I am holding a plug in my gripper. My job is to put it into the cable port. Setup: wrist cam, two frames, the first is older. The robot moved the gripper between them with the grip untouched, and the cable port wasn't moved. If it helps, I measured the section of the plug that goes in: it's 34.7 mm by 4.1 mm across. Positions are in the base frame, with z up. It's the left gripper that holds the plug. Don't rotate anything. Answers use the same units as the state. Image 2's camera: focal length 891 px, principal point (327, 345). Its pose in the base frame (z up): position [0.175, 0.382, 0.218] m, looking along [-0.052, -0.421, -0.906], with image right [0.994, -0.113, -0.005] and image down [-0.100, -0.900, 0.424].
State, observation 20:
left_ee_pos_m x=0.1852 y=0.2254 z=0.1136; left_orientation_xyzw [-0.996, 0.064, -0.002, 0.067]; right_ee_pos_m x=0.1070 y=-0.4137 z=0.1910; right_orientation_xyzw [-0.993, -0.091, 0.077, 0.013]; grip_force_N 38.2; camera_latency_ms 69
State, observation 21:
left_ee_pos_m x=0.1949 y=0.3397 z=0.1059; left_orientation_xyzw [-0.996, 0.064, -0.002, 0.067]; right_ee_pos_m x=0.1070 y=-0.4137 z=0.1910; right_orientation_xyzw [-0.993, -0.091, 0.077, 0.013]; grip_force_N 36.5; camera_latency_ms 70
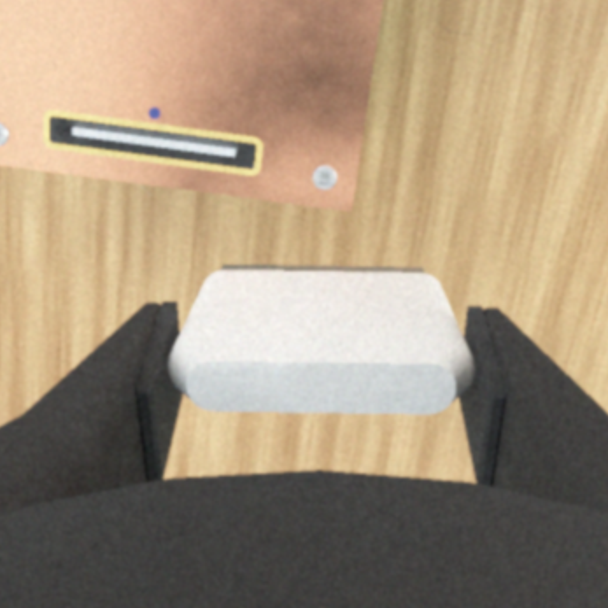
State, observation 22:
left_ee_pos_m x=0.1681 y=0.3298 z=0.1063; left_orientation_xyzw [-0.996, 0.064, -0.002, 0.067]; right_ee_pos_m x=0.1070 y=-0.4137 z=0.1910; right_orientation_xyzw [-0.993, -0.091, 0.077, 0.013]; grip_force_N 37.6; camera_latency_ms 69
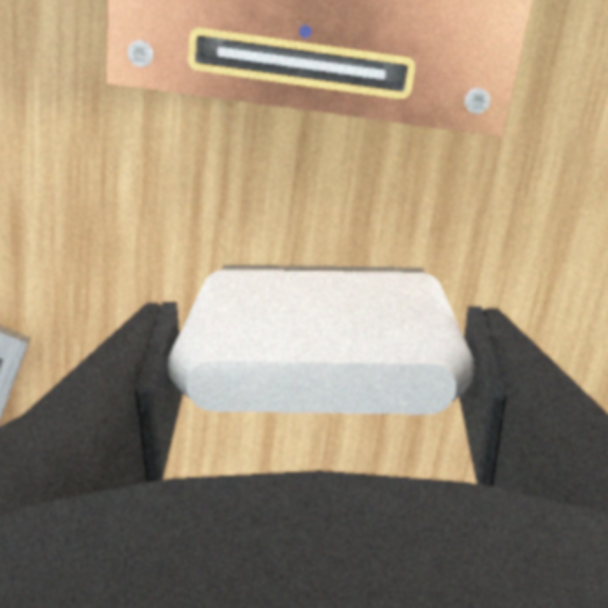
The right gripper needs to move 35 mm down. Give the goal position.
x=0.1070 y=-0.4137 z=0.1560
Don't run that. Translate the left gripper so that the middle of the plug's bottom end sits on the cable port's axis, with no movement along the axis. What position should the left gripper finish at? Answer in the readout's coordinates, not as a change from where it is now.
x=0.1685 y=0.3644 z=0.1063
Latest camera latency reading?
69 ms
